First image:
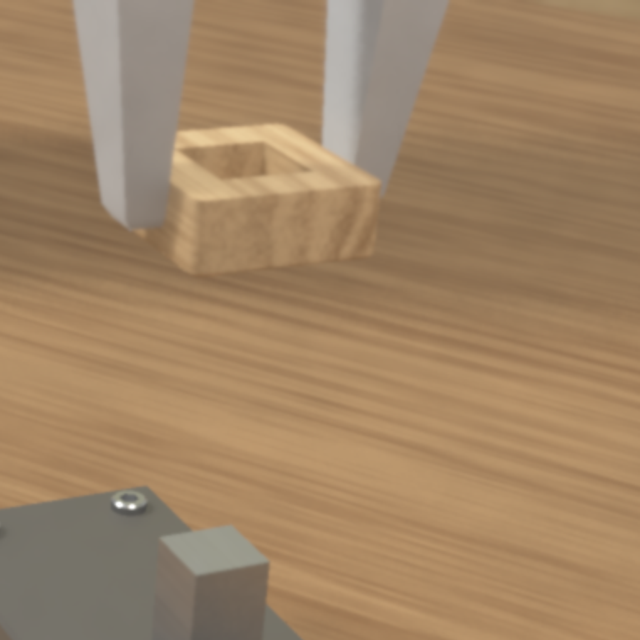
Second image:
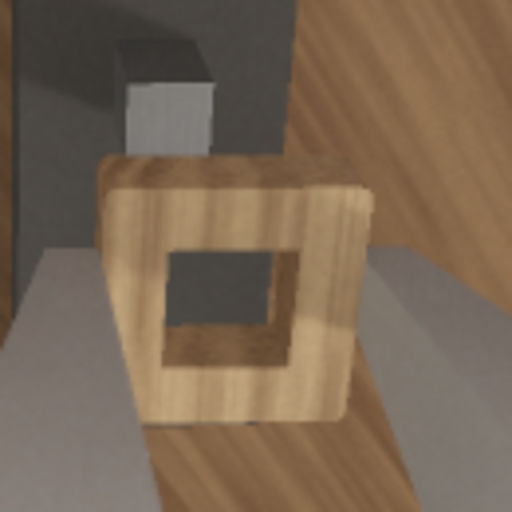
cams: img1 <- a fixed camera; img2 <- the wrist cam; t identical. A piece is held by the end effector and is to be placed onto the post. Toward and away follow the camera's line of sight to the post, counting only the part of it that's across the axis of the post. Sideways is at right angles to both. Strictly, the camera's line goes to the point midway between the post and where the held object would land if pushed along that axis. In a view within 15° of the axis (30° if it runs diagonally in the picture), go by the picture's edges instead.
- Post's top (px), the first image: [214, 549]
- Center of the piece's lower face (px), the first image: [236, 233]
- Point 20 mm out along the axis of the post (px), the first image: [229, 373]
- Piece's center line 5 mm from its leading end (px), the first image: [241, 184]
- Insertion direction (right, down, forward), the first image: [-0.06, 0.91, 0.41]
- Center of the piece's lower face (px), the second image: [216, 270]
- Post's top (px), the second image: [168, 125]
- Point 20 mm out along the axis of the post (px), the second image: [192, 197]
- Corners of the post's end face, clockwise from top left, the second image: [127, 83], [213, 83], [208, 165], [124, 165]
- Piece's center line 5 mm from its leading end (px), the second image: [225, 296]
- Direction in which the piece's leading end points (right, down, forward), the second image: [-0.01, -0.48, 0.88]
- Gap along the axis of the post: 34.7 mm
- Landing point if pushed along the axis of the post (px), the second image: [170, 129]
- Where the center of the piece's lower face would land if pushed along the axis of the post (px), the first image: [210, 547]

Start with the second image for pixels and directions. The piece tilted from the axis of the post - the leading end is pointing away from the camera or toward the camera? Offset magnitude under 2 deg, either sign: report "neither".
neither

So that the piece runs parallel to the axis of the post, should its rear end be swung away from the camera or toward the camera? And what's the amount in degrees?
0 deg

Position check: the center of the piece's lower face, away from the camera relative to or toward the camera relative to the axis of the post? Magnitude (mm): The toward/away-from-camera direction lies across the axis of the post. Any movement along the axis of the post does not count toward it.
Away, 0.5 mm
